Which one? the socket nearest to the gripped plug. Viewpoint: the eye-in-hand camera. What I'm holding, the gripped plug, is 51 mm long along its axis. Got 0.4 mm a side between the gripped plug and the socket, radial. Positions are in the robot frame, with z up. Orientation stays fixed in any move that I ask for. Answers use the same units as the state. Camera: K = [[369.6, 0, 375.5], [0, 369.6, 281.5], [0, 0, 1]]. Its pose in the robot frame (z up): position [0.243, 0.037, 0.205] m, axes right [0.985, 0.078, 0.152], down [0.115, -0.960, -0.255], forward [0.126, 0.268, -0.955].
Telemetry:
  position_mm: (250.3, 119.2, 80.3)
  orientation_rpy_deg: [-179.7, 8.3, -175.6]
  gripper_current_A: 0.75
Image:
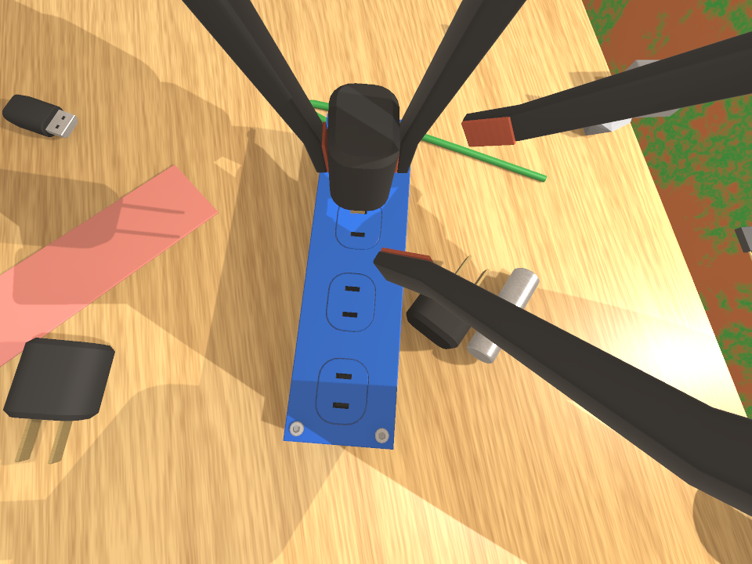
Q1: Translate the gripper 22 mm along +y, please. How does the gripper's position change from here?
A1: (0.0, 22.0, 0.0)
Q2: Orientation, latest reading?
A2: [-179.7, 8.3, -175.6]
